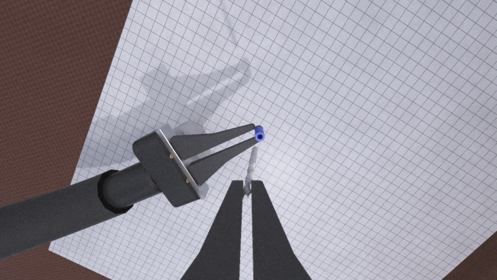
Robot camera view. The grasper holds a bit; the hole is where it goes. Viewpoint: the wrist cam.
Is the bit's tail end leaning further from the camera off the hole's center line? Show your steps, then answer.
If it were straight, the bit would be seen about 23° from end-on
It's seen about 20° from end-on
Its tail end leans 23 - 20 = 3° nearer to the camera, so its leading end points further from the camera
So: No
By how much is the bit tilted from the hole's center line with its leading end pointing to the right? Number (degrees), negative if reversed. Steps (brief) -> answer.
Leading end at [255, 149]
50 mm back along its center line: [249, 176]
If it were straight, that would be at [257, 181]
The difference has a component of 7.1 px to the left
At about 1.66 px/mm, that's 7.1 / 1.66 = 4.3 mm
Its tail end leans asin(4.3 / 50) = 5° that way, so its leading end points to the right
So: +5
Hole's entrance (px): [260, 136]
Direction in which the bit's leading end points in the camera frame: [0.09, -0.29, 0.95]
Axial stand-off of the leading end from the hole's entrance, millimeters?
Unclear at this size: about 16 to 37 mm. A closer look would help.
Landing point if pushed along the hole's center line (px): [254, 136]
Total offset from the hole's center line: 6.0 mm
